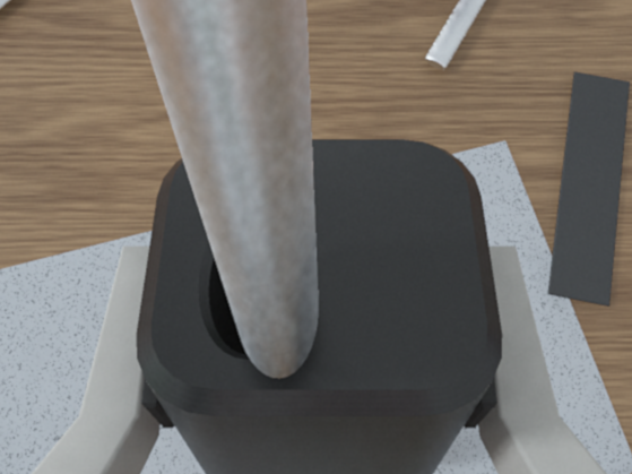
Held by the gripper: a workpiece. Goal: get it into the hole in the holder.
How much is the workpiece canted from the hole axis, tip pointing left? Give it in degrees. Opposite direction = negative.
-1

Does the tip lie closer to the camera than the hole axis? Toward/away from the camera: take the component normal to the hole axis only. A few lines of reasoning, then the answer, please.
Tip at (277, 305), hole at (251, 276)
Gap along the axis ≈ 2.0 mm
Pushed straight in, it lands at (278, 316)
Its miss has a component of 43.0 px closer to the camera
Scale that way ≈ 9.66 px/mm
Offset = 43.0 / 9.66 = 4.5 mm
=> Yes

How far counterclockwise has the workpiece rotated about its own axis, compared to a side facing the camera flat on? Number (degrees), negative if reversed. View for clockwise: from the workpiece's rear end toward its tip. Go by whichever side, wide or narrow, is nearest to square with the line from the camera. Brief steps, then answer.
Across its tip, its midline runs from (247, 307) to (307, 303)
Square to the camera, that would run from (248, 310) to (307, 300)
So it's rolled about 7° clockwise
=> -7

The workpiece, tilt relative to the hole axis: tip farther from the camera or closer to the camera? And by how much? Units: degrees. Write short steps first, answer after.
Tip at (277, 305)
20 mm back along its center line: (251, 151)
If it were straight, that would be at (257, 139)
The difference has a component of 10.4 px closer to the camera
At about 13.16 px/mm, that's 10.4 / 13.16 = 0.8 mm
Its rear end leans asin(0.8 / 20) = 2° that way, so its tip points farther from the camera
=> Farther, 2 deg

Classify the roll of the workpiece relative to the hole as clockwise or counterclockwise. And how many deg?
Counterclockwise, 4 deg

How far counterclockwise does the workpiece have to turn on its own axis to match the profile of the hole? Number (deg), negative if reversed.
-4
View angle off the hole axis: 32 deg
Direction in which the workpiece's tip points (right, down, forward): [0.02, 0.43, 0.90]
